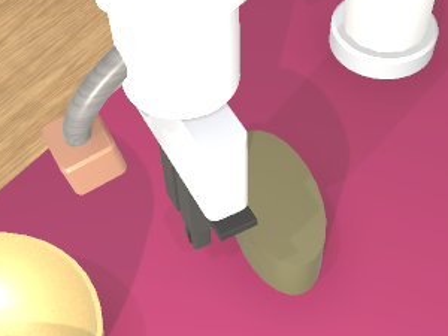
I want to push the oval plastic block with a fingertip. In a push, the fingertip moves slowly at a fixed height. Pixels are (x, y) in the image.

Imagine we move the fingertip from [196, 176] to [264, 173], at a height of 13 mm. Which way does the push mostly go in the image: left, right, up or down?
right

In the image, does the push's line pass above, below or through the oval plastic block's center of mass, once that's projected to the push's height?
Above it

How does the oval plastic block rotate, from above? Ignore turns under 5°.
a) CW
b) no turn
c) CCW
a
